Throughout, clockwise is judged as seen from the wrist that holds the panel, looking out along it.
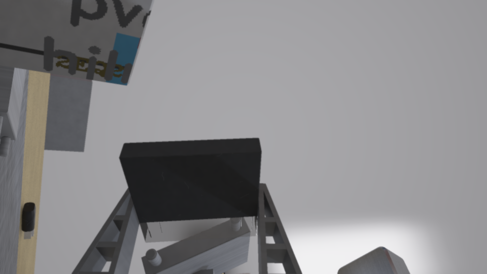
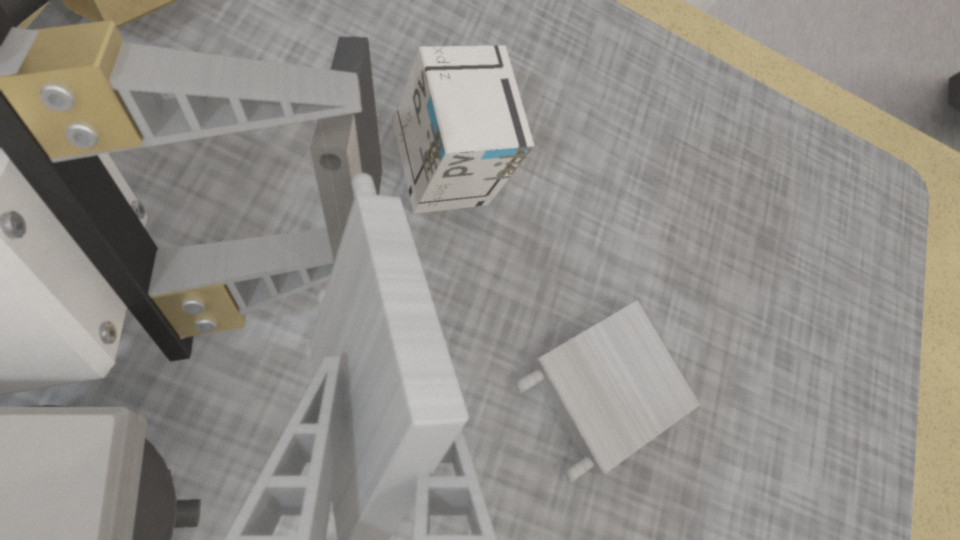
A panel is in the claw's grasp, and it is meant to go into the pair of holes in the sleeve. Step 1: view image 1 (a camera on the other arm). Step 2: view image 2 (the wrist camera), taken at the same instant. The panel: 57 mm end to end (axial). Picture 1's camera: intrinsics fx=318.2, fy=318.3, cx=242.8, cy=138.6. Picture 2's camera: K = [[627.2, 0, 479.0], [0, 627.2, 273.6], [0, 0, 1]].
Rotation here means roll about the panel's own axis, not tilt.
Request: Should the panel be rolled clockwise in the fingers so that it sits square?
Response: No
